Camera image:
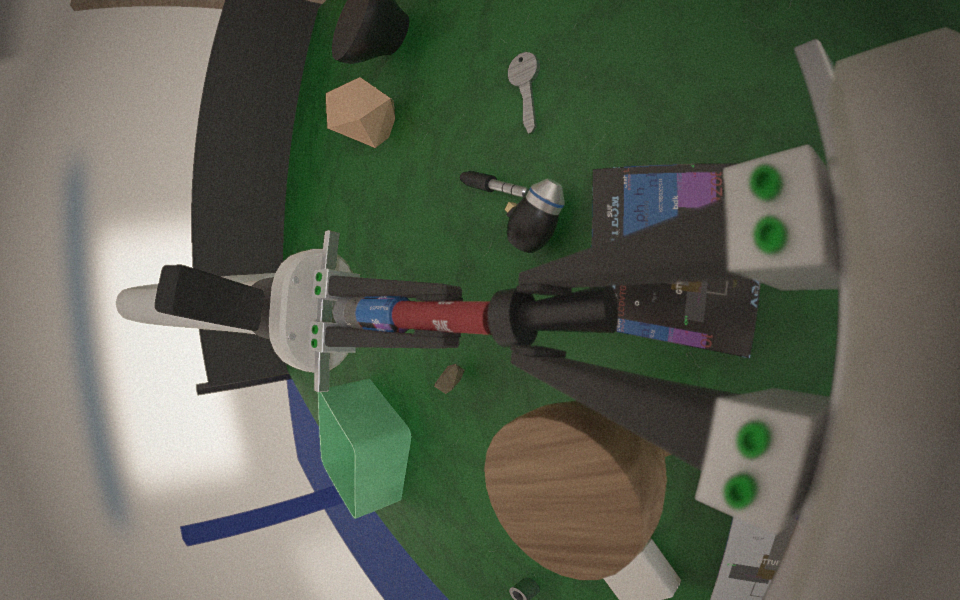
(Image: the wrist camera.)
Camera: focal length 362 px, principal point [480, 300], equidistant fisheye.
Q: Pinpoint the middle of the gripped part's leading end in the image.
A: [504, 318]

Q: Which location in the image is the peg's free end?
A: [491, 318]

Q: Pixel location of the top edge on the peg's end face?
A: [492, 301]

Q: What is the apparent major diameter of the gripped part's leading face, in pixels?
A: 57 px

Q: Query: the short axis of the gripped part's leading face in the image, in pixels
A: 31 px

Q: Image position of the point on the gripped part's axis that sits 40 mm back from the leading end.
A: [606, 308]

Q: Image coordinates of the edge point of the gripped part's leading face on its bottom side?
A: [505, 347]

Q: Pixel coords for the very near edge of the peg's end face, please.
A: [482, 317]

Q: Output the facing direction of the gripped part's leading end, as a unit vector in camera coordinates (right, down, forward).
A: [-0.80, 0.11, 0.60]

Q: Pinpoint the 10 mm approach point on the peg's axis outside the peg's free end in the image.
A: [513, 318]

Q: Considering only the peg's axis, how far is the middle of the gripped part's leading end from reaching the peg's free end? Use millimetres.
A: 6.5 mm

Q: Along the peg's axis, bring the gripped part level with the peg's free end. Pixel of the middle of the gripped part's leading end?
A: [489, 318]

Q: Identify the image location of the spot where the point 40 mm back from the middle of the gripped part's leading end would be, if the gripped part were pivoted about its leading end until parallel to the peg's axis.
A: [608, 321]

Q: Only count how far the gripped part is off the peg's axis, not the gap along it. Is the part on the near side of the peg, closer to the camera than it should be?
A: Yes

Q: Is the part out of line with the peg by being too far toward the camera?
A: Yes

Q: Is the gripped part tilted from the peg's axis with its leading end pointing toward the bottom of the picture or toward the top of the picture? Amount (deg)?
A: Down, 6.0°
